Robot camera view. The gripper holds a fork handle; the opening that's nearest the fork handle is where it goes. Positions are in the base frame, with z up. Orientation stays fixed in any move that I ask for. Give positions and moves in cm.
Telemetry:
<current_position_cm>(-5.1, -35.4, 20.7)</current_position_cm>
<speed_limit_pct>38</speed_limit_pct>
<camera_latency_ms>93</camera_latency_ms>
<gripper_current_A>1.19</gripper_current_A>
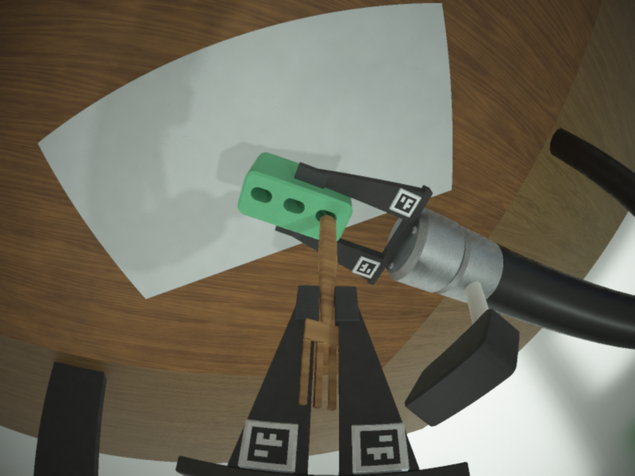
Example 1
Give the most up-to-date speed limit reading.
38%
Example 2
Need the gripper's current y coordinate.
-35.4
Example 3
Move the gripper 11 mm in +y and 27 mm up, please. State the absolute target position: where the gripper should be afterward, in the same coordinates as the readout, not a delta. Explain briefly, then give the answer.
Now at (-5.1, -35.4, 20.7)
Move by (0.0, 1.1, 2.7)
x: -5.1 + 0.0 = -5.1
y: -35.4 + 1.1 = -34.3
z: 20.7 + 2.7 = 23.4
So: (-5.1, -34.3, 23.4)
